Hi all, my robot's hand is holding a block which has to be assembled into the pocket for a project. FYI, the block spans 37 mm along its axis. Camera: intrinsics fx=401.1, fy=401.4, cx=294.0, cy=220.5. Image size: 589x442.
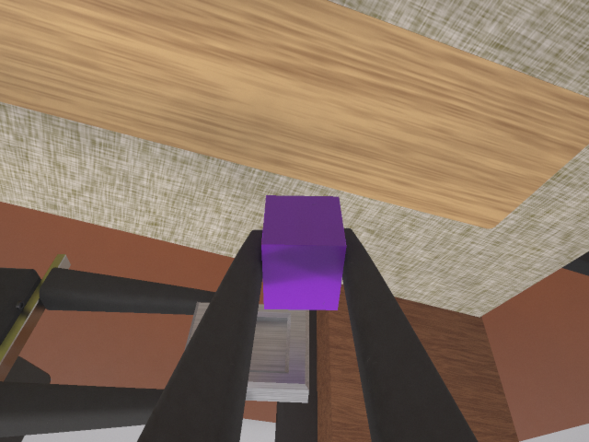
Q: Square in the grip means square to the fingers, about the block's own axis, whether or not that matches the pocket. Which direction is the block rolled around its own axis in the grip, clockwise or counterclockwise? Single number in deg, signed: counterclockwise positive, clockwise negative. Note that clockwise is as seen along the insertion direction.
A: 0
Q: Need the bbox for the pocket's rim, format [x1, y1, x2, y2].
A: [221, 313, 287, 369]
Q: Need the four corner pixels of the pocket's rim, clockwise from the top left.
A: (230, 313), (287, 315), (284, 369), (221, 367)
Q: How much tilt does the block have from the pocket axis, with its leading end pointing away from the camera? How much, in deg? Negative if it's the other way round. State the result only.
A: -3
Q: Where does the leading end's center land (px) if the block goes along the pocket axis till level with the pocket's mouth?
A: (297, 341)
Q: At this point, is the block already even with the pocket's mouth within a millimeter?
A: no
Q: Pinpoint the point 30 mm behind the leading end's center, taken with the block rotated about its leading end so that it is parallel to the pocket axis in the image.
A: (303, 234)
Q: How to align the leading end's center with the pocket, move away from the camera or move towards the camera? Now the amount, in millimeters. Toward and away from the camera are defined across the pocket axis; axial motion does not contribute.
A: away, 1.2 mm
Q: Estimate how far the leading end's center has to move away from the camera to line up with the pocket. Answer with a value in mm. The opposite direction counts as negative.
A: 1.2
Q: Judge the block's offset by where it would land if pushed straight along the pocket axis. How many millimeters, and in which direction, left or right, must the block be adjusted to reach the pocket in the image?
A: 21.8 mm, left
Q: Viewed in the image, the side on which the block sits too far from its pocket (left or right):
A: Right
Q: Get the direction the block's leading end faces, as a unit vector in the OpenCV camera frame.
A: [-0.02, 0.77, 0.63]
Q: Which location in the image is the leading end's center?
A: (300, 282)
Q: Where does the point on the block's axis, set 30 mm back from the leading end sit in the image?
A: (302, 232)
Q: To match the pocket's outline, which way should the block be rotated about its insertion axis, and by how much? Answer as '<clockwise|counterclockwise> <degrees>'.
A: clockwise 2
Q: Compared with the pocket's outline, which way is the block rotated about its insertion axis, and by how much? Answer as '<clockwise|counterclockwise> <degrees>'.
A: counterclockwise 2
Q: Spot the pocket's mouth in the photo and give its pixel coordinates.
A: (256, 339)
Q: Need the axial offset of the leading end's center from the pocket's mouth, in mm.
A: 48.6 mm
